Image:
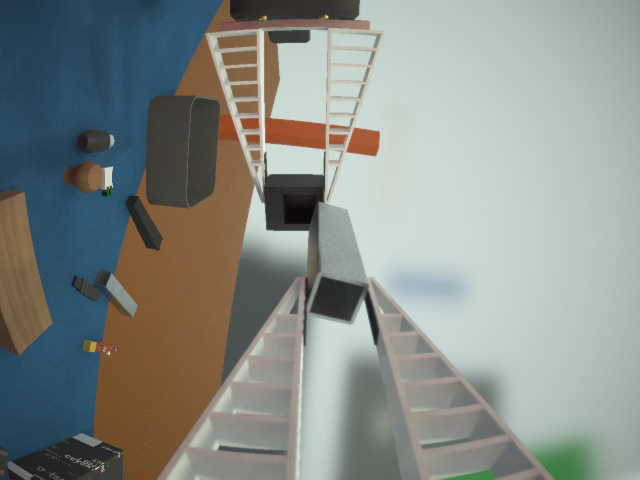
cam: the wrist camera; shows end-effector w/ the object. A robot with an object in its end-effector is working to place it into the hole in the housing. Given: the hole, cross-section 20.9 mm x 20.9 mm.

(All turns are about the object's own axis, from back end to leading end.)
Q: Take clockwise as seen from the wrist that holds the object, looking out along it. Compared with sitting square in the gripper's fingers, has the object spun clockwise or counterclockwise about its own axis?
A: Clockwise
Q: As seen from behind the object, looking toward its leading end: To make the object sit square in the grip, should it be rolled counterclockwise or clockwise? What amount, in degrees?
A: 16° counterclockwise
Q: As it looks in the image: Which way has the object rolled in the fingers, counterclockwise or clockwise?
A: Clockwise
